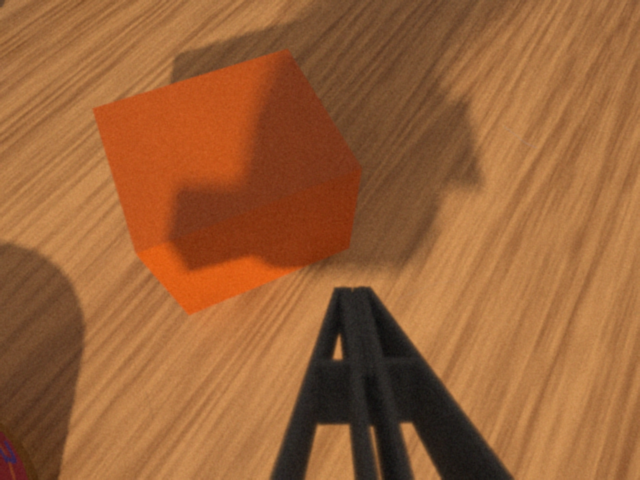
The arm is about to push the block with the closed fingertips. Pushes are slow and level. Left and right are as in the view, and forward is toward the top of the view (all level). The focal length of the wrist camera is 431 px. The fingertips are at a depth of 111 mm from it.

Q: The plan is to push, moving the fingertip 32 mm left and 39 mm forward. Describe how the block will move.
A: It slides along with almost no turn.
